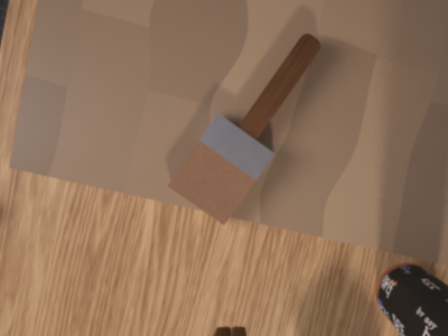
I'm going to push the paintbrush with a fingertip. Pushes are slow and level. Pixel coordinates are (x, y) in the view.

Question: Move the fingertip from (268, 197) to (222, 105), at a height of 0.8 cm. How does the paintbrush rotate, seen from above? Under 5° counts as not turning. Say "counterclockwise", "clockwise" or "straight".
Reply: clockwise
